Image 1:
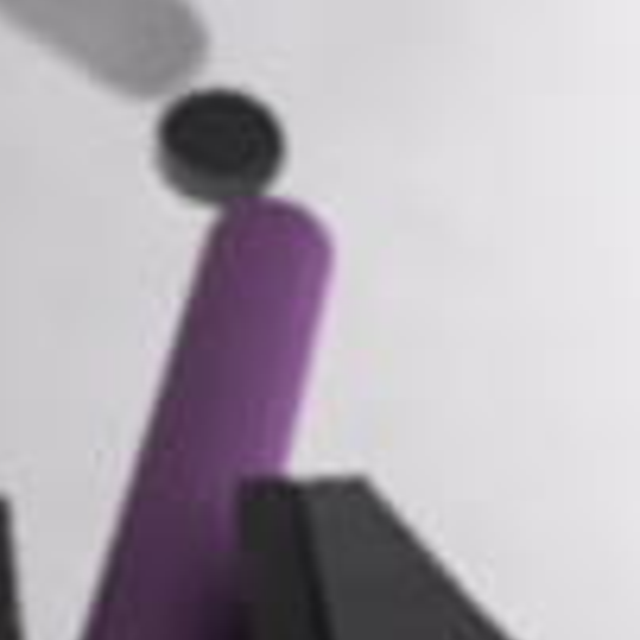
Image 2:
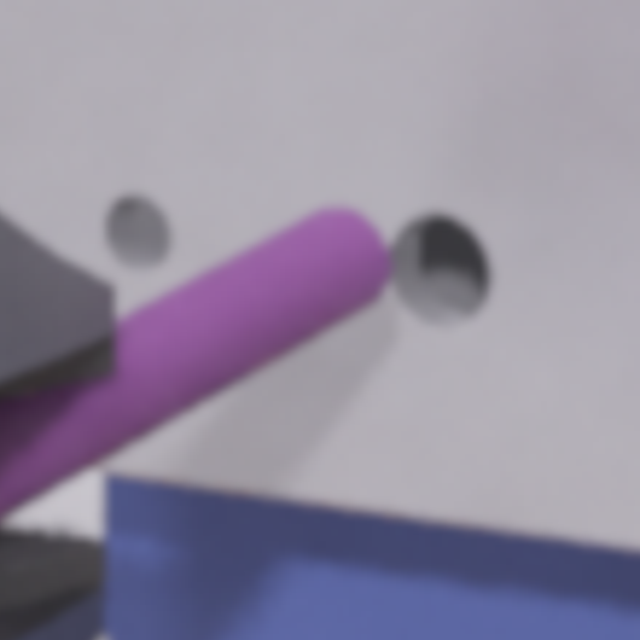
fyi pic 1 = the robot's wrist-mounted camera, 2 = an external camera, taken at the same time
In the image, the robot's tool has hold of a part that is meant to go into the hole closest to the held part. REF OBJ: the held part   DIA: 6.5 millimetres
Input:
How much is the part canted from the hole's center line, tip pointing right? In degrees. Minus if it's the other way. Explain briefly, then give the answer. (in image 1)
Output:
Tip at x=268, y=253
30 mm back along its center line: x=171, y=611
If it were straight, that would be at x=234, y=611
The difference has a component of 62.9 px left
At about 25.03 px/mm, that's 62.9 / 25.03 = 2.5 mm
Its back end leans asin(2.5 / 30) = 5° that way, so its tip points right
So: 5

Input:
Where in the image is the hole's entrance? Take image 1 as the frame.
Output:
x=218, y=148

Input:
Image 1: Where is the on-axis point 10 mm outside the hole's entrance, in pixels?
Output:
x=206, y=239

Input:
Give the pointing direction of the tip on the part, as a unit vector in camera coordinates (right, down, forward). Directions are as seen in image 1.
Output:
[0.27, -0.51, 0.82]

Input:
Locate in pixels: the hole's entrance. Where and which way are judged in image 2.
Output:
x=439, y=270

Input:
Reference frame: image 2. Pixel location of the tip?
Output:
x=343, y=258

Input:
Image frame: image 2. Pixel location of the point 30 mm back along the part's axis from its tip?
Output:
x=58, y=419

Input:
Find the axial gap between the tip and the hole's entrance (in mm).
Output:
11.4 mm

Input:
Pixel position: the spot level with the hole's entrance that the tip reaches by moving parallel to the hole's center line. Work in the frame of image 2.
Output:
x=440, y=220

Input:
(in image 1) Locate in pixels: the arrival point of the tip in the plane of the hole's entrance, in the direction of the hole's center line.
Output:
x=278, y=148

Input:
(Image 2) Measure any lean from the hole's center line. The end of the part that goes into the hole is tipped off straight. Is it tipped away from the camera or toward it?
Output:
toward

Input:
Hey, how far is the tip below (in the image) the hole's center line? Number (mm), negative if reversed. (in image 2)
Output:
-2.8

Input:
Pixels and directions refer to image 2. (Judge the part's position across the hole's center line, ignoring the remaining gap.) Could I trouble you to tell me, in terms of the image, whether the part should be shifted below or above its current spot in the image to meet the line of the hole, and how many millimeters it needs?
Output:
Below, 2.8 mm
